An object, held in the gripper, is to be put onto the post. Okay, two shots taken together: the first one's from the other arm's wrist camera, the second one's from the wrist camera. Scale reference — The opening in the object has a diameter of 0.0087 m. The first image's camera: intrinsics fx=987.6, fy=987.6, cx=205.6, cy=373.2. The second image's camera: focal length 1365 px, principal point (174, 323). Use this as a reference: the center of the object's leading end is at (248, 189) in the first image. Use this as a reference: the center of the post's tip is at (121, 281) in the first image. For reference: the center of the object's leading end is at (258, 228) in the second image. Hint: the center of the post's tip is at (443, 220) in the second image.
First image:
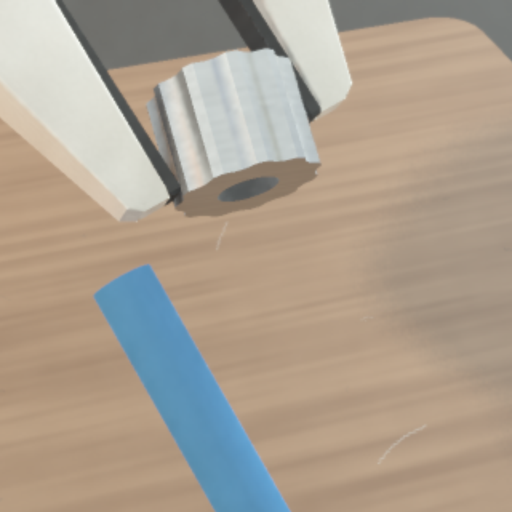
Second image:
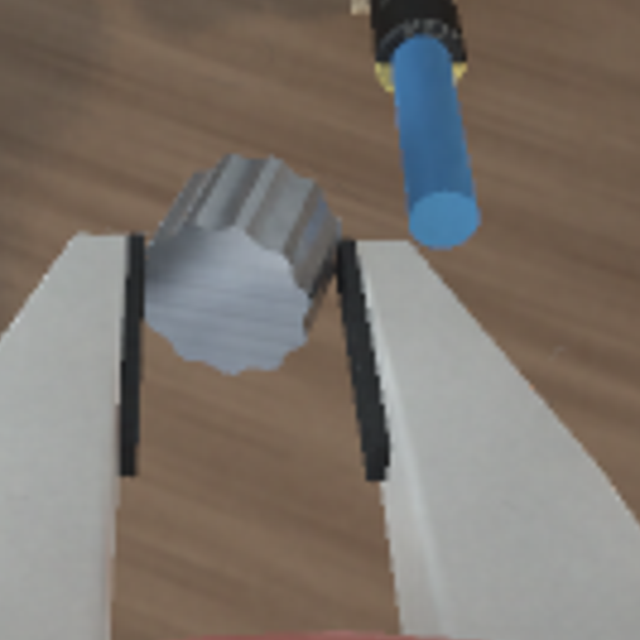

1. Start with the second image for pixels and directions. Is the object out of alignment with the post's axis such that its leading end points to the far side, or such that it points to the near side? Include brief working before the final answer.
Leading end at (258, 228)
10 mm back along its center line: (234, 275)
If it were straight, that would be at (256, 278)
The difference has a component of 2.8 px to the near side
At about 6.98 px/mm, that's 2.8 / 6.98 = 0.4 mm
Its rear end leans asin(0.4 / 10) = 2° that way, so its leading end points to the far side
=> far side

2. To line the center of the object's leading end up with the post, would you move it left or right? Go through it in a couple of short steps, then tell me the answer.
Leading end at (258, 228), post at (443, 220)
Gap along the axis ≈ 3.5 mm
Pushed straight on, it lands at (259, 212)
Its miss has a component of 183.7 px left
Scale that way ≈ 8.27 px/mm
Offset = 183.7 / 8.27 = 22.2 mm
=> right

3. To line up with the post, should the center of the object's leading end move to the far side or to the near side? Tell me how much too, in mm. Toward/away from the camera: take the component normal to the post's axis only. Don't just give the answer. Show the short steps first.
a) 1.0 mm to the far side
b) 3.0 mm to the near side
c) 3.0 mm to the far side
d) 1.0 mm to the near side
The second image: leading end at (258, 228), post at (443, 220)
The first image: leading end at (248, 189), post at (121, 281)
Let g be the gap along the axis, d the offset away from the second image's camera, and s the offset to the right in the second image
s ≈ -22.2 mm
In the second image it looks -2.4 mm out along the axis: 0.58 g + 0.81 d + 0.09 s = -2.4
In the first image it looks 2.4 mm out along the axis: 0.99 g - 0.14 d + 0.07 s = 2.4
Solving: g = 3.6 mm, d = -3.0 mm
=> c

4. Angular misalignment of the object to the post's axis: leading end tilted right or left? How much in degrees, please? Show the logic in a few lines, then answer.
Leading end at (258, 228)
10 mm back along its center line: (234, 275)
If it were straight, that would be at (256, 278)
The difference has a component of 22.1 px left
At about 8.69 px/mm, that's 22.1 / 8.69 = 2.5 mm
Its rear end leans asin(2.5 / 10) = 14° that way, so its leading end points right
=> right, 14°

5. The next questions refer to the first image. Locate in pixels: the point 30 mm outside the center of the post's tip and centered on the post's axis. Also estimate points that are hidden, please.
(8, 81)

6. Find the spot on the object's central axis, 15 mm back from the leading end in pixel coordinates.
(219, 88)

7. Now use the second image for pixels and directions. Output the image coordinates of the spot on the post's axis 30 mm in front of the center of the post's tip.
(467, 383)

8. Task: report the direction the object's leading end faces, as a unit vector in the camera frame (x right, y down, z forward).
[0.32, -0.59, 0.74]

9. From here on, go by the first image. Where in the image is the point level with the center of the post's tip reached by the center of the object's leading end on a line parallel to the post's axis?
(261, 211)
